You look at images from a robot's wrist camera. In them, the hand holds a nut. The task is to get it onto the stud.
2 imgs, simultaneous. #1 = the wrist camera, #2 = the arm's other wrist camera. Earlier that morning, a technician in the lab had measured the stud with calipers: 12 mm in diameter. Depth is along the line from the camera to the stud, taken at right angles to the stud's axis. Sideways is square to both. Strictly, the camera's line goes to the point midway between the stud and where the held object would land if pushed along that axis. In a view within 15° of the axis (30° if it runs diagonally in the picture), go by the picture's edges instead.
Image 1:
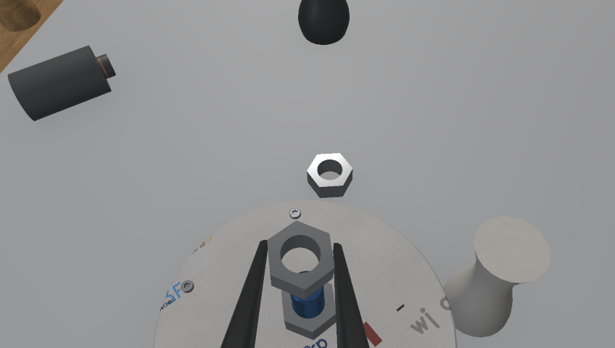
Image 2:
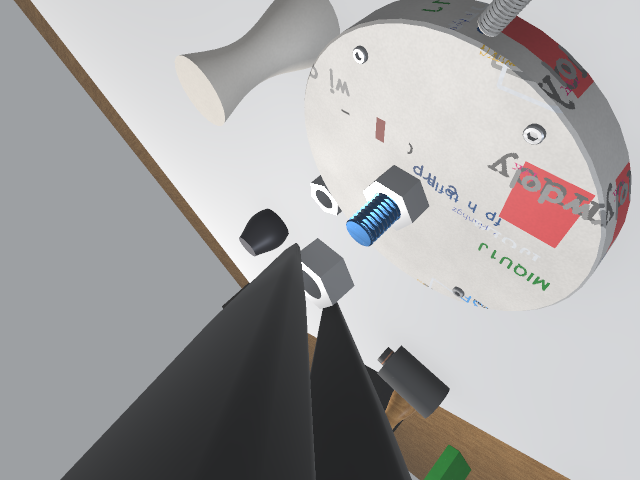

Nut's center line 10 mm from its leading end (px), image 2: [308, 283]
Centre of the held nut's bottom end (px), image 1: [299, 265]
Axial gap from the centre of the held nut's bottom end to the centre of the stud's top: 14.6 mm
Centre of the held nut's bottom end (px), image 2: [329, 265]
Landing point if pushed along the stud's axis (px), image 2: [358, 237]
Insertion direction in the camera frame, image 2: [0.69, -0.63, 0.36]
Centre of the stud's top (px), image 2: [358, 234]

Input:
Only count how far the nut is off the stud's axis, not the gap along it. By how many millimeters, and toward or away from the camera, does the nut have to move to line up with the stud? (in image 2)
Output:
1.3 mm toward the camera.
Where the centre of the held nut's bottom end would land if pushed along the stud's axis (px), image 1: [302, 283]
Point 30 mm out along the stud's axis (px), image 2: [295, 293]
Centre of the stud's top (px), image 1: [306, 286]
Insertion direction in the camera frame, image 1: [0.05, 0.57, 0.82]

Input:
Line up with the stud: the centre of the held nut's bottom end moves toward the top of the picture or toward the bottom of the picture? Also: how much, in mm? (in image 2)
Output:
Up, 1.0 mm

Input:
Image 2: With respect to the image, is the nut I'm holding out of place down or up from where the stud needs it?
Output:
down

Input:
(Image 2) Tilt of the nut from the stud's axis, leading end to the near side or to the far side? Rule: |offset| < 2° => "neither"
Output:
Far side

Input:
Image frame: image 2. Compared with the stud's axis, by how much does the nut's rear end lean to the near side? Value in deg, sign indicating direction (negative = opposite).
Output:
5

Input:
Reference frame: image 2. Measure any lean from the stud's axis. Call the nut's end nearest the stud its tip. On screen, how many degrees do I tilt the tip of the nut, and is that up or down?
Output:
3°, up
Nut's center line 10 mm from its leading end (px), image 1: [300, 253]
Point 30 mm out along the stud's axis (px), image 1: [301, 247]

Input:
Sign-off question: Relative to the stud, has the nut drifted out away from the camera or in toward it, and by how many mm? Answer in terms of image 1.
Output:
Out away from the camera, 1.2 mm

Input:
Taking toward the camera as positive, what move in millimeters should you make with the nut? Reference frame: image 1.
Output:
1.2 mm
